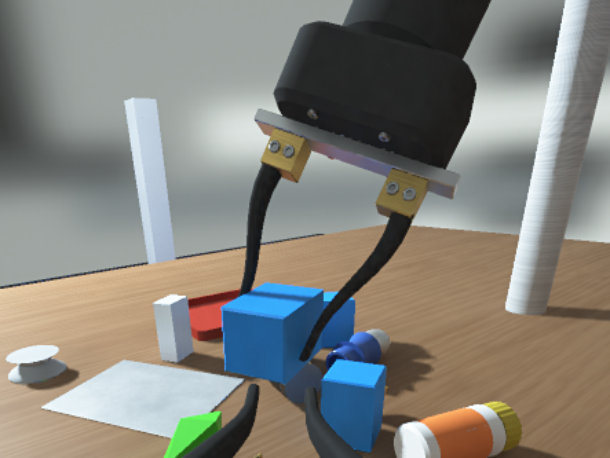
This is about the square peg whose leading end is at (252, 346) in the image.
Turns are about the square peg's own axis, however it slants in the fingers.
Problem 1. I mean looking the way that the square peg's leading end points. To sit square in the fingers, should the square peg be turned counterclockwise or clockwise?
counterclockwise
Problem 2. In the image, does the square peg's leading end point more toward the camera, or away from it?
toward
